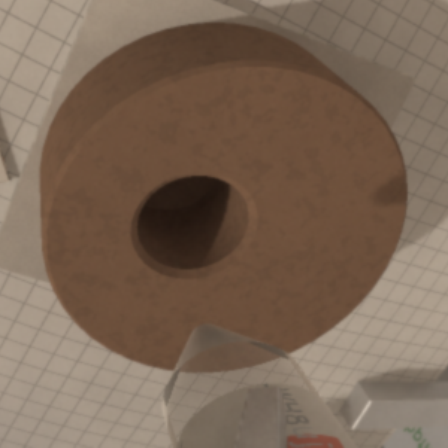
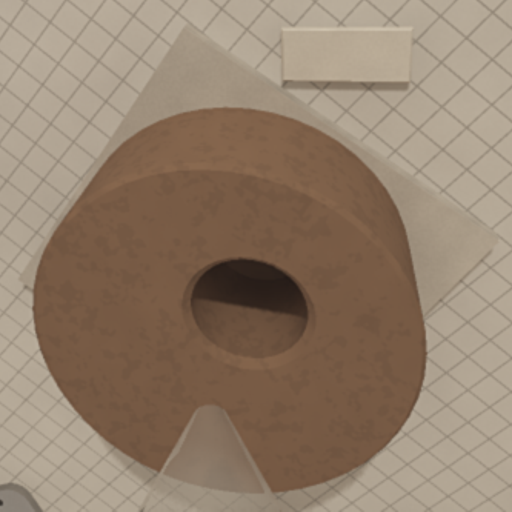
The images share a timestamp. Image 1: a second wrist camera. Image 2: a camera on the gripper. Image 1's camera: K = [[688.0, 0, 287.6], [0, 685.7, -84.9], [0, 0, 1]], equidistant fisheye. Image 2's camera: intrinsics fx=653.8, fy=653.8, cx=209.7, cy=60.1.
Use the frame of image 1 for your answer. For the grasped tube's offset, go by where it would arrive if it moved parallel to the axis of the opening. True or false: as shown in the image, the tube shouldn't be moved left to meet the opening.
True
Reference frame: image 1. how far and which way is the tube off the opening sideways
7.6 mm left
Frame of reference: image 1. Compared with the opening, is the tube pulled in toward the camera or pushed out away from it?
Pushed out
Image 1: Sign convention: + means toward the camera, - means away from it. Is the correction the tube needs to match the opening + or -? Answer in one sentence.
The correction is +.
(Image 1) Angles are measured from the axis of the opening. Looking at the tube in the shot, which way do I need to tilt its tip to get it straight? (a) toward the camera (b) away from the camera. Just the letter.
a
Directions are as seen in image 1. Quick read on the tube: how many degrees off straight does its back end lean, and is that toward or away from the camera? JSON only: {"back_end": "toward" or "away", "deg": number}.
{"back_end": "toward", "deg": 10}
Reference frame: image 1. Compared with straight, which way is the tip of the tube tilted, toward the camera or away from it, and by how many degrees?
Away from the camera, 10°
